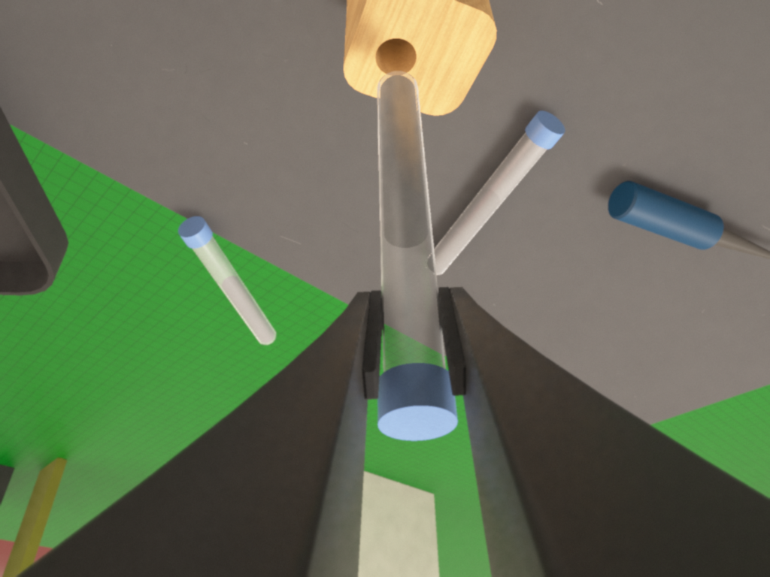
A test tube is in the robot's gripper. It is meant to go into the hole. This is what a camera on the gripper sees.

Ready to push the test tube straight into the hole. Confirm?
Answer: Yes. It's lined up and straight, so push it straight in.

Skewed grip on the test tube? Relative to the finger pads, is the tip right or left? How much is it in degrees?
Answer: 0 degrees

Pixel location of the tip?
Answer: (397, 87)

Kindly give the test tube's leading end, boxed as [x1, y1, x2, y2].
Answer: [378, 70, 415, 103]

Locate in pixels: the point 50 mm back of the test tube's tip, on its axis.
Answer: (404, 213)

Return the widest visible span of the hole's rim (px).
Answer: 41 px

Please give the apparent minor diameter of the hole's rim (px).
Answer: 38 px

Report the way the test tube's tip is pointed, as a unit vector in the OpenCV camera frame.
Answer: [-0.02, -0.78, 0.62]

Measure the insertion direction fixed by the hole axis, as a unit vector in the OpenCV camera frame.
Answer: [-0.02, -0.78, 0.62]

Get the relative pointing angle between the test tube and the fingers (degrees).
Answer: 30 degrees

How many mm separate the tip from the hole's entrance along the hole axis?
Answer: 15.2 mm

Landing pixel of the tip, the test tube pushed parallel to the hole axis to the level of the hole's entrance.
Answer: (395, 57)
